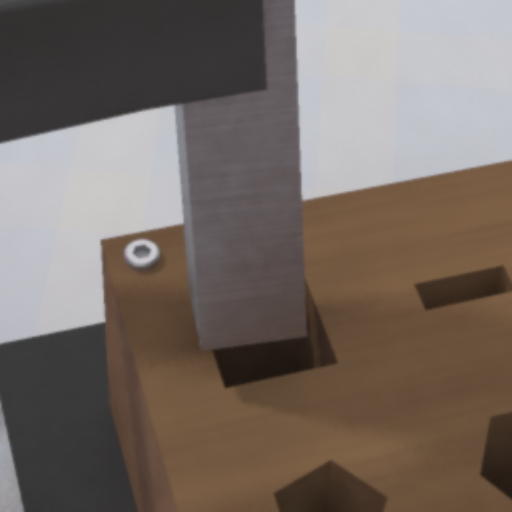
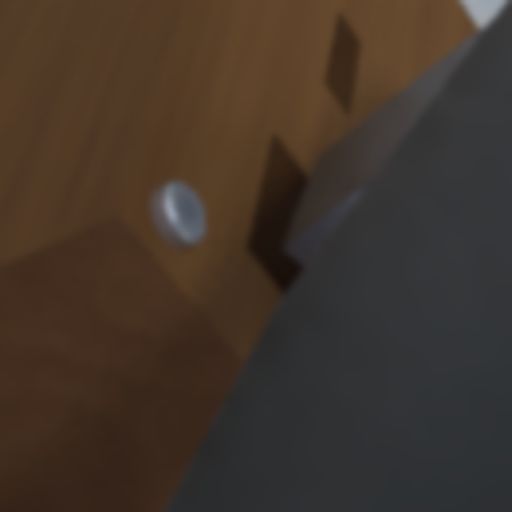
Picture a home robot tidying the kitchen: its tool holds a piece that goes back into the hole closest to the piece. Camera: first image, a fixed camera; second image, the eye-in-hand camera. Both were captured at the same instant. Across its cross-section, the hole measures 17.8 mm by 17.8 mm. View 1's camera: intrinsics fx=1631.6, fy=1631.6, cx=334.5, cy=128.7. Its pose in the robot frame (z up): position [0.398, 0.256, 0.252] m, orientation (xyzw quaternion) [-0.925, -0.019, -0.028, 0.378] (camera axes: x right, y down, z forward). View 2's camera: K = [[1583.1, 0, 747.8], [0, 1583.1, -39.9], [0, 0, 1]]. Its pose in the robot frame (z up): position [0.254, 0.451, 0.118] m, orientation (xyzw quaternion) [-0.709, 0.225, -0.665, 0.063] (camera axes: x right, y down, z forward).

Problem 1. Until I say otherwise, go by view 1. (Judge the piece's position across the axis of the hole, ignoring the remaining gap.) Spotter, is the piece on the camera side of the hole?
Yes

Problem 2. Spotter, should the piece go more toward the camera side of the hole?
No

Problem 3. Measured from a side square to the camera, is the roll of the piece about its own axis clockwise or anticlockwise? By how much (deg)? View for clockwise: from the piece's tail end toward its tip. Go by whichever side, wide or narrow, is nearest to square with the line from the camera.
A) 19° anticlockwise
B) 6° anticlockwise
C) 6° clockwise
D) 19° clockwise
B

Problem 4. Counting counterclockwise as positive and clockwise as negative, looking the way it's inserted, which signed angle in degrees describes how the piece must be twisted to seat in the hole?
7°

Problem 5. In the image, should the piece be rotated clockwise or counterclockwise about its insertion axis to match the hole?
counterclockwise

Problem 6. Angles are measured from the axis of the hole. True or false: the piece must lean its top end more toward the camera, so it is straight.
True

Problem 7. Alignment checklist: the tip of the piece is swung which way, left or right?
right

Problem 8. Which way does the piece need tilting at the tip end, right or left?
Left
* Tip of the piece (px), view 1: (246, 312)
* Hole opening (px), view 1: (265, 330)
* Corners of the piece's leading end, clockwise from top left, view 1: (188, 288), (288, 275), (306, 336), (201, 350)
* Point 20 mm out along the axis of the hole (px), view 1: (270, 245)
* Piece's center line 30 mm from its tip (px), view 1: (236, 140)
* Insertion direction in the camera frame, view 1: [-0.07, 0.70, 0.71]
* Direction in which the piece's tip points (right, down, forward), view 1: [0.02, 0.86, 0.51]
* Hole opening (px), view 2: (309, 249)
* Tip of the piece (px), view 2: (360, 251)
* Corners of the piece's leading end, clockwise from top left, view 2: (318, 155), (428, 254), (404, 352), (282, 248)
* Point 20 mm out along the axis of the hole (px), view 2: (490, 173)
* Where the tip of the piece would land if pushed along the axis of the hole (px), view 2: (306, 273)
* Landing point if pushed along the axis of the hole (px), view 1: (245, 335)

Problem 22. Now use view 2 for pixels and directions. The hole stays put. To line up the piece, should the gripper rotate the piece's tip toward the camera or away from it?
Rotate the tip 9° toward the camera.

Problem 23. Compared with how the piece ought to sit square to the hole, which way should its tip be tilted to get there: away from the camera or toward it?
Toward it
